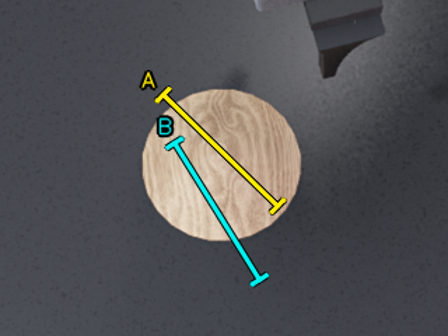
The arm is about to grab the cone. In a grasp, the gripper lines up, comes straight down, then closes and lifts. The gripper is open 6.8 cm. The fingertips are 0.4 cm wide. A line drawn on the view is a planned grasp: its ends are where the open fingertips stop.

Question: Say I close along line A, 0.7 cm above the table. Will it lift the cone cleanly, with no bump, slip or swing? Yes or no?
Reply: No
